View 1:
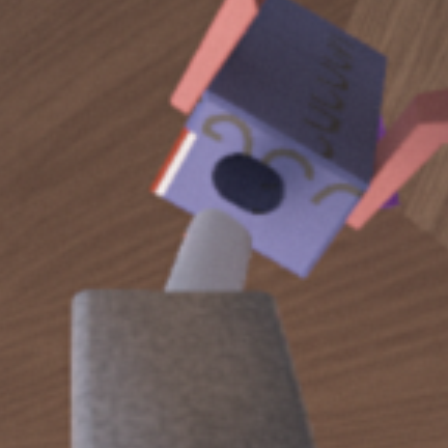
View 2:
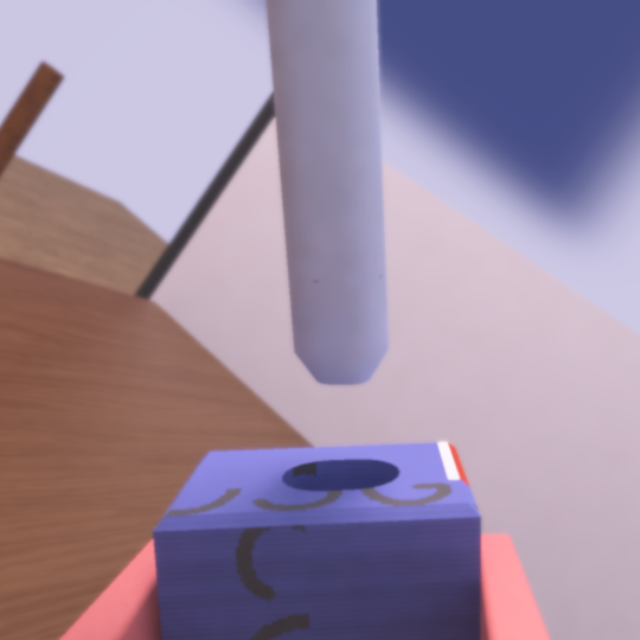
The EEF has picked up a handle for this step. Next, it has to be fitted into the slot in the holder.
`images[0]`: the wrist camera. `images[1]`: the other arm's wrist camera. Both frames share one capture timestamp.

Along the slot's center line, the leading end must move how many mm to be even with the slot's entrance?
11.5 mm
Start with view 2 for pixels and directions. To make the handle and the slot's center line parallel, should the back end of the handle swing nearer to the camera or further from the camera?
Further
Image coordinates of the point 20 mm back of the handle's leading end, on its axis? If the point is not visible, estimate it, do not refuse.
(334, 225)
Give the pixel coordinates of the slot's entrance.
(341, 474)
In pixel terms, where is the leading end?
(343, 377)
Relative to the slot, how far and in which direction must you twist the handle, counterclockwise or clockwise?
Twist it 8° counterclockwise.
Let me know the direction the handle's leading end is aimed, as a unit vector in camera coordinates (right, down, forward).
[0.02, 0.95, 0.32]
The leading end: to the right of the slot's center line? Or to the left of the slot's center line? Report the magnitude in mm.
Right, 0.8 mm
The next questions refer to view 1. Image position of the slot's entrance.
(248, 184)
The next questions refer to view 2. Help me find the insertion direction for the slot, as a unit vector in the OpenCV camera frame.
[0.02, 0.99, 0.17]
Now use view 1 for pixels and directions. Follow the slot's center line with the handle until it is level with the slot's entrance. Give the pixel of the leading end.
(234, 201)
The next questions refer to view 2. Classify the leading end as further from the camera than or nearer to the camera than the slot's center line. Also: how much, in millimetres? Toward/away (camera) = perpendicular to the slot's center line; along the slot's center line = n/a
Further, 4.8 mm
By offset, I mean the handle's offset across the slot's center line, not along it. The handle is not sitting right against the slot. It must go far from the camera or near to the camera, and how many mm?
Near to the camera, by 4.8 mm.
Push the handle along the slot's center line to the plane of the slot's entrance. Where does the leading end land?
(346, 461)
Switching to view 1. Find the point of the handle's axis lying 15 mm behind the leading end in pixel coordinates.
(214, 259)
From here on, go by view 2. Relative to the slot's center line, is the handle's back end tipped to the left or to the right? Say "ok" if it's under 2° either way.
ok
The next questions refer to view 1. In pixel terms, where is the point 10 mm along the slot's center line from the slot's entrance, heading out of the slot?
(239, 207)
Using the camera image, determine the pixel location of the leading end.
(223, 228)
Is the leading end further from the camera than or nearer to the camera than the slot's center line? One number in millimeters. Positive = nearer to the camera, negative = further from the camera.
-4.7
